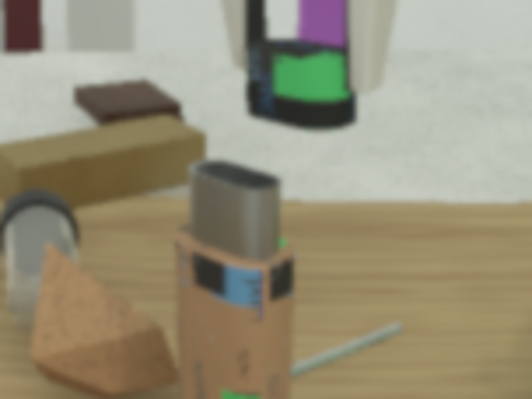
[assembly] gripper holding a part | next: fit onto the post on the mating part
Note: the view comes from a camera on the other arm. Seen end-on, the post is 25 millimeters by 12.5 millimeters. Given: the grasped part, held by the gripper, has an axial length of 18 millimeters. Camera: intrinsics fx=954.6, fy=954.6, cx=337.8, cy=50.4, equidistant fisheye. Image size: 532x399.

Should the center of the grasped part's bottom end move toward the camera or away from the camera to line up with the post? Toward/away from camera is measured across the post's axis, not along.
toward
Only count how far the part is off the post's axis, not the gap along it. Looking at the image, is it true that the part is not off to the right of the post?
No
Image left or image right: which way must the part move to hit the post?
Image left
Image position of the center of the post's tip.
x=234, y=174
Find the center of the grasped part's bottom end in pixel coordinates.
x=300, y=116
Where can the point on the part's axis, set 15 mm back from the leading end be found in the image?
x=300, y=59
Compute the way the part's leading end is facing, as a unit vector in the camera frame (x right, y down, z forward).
[-0.01, 0.98, 0.21]
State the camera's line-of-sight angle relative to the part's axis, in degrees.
74°
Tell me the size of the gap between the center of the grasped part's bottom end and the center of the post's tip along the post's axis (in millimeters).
9.4 mm
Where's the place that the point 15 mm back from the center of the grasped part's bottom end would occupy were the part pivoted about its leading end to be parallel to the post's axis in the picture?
x=302, y=60
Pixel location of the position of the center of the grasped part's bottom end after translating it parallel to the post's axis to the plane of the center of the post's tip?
x=299, y=150
